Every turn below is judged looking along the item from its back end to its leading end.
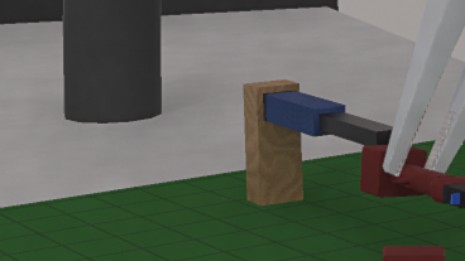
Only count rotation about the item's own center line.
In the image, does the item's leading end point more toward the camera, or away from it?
away
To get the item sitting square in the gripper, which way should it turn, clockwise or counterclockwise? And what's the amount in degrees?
23.3 deg clockwise
